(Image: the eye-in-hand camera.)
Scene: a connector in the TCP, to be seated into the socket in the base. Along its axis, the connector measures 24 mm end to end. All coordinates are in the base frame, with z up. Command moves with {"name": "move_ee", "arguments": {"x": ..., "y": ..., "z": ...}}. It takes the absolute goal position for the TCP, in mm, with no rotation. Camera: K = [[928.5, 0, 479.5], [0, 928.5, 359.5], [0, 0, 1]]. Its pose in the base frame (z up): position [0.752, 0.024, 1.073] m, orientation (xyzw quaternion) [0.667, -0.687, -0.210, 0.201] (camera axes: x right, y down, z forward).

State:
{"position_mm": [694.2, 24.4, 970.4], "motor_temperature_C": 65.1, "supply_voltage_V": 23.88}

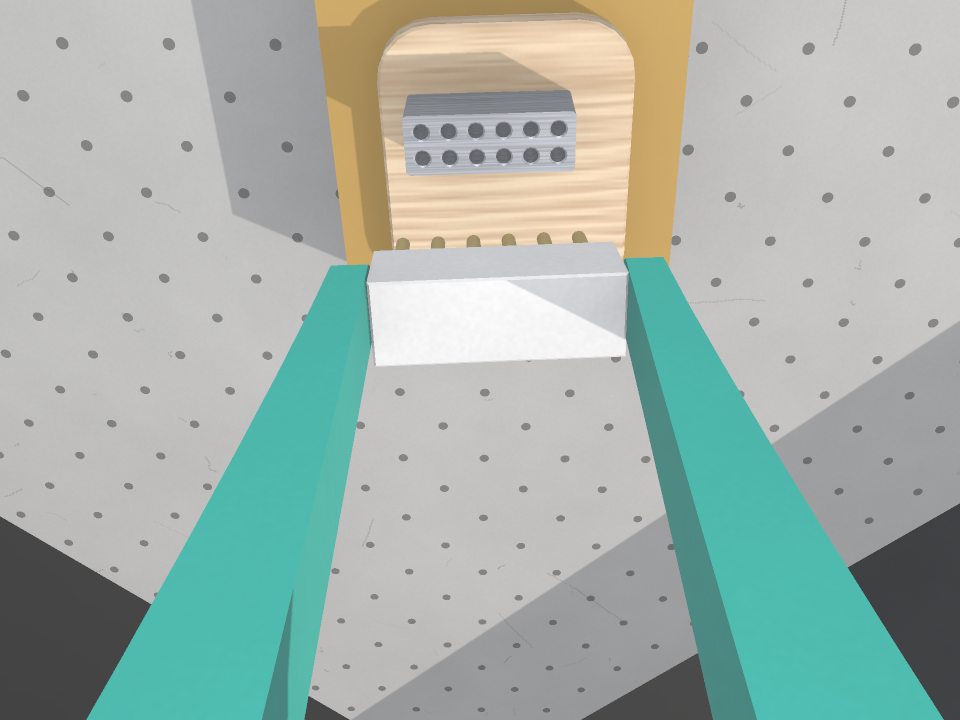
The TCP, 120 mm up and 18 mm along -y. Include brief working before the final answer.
Now at [694.2, 24.4, 970.4]
Move by [0.0, -18.0, 120.0]
x: 694.2 + 0.0 = 694.2
y: 24.4 - 18.0 = 6.4
z: 970.4 + 120.0 = 1090.4
So: {"name": "move_ee", "arguments": {"x": 694.2, "y": 6.4, "z": 1090.4}}

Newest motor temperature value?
65.1 C

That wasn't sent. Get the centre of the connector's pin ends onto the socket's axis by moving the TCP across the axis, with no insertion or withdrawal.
{"name": "move_ee", "arguments": {"x": 694.4, "y": 24.4, "z": 970.4}}
